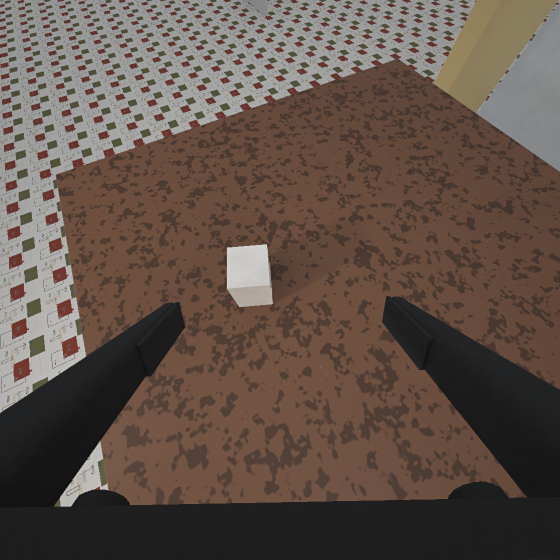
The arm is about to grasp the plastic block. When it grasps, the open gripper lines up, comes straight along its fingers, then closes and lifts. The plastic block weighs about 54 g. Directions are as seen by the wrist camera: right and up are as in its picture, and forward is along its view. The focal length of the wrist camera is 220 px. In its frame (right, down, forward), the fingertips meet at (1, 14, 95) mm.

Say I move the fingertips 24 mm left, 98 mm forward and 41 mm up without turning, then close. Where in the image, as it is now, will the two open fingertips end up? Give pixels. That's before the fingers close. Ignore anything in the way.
(205, 250) and (304, 247)

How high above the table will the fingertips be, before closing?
39 mm

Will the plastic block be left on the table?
No

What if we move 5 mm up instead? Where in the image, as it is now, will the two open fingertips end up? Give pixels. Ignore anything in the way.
(182, 303) and (383, 297)

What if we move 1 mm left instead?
(180, 314) and (381, 309)

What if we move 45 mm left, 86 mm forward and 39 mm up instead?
(174, 251) and (279, 248)

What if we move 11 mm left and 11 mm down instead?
(158, 340) and (358, 335)
